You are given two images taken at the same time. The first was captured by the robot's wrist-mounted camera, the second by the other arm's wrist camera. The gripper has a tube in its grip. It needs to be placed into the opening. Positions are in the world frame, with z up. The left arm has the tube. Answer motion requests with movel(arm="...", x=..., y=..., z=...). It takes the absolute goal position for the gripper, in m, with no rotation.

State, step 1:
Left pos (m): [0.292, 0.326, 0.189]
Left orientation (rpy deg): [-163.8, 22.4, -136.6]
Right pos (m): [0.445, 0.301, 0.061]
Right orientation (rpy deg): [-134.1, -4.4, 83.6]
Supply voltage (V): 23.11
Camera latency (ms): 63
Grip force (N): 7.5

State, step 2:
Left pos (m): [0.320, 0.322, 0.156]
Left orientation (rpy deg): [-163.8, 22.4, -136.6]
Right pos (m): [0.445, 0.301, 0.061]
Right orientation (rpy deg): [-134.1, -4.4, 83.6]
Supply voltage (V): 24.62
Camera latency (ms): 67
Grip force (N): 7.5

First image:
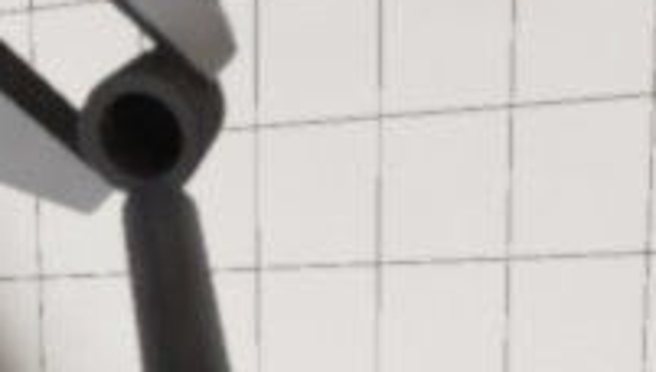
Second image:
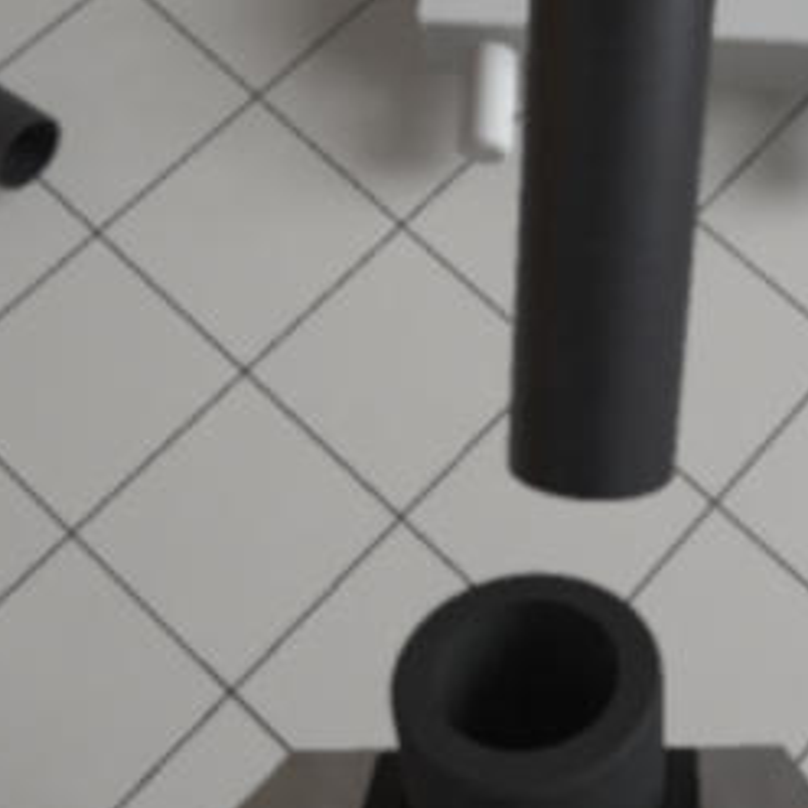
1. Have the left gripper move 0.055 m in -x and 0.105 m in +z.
movel(arm="left", x=0.265, y=0.322, z=0.261)

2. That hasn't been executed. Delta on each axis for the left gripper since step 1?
[0.028, -0.004, -0.033]

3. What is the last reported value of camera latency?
67 ms

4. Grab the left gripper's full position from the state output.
[0.320, 0.322, 0.156]
